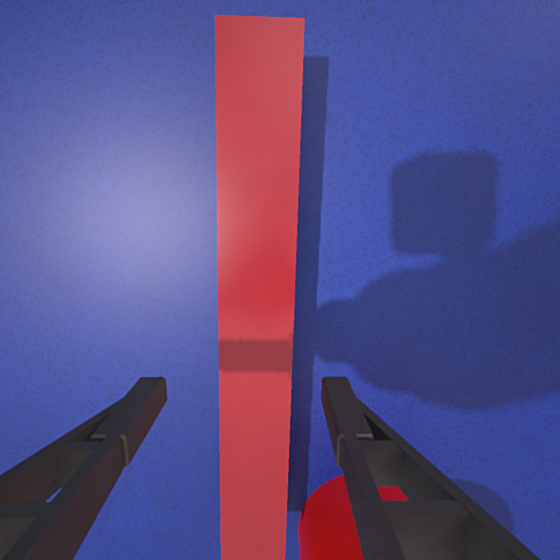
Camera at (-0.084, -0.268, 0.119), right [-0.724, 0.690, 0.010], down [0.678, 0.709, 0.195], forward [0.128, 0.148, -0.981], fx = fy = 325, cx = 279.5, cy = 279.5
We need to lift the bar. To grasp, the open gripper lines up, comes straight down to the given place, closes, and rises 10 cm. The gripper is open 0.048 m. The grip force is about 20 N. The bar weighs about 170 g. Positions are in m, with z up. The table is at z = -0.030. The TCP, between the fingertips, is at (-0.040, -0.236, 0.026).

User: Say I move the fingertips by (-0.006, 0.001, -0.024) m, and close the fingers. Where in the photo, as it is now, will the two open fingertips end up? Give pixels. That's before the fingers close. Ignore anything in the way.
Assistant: (201, 346) and (327, 347)

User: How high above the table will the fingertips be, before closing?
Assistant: 0.032 m

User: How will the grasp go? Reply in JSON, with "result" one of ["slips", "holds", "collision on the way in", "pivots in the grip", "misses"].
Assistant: {"result": "misses"}
